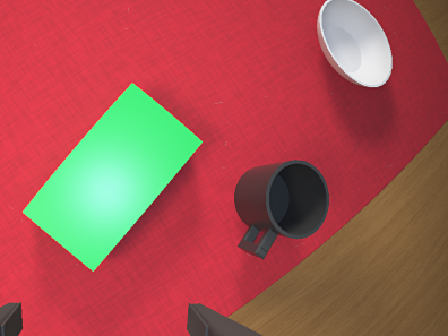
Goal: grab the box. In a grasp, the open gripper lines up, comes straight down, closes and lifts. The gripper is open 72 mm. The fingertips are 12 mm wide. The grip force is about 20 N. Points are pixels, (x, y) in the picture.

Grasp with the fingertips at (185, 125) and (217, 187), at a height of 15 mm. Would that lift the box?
No
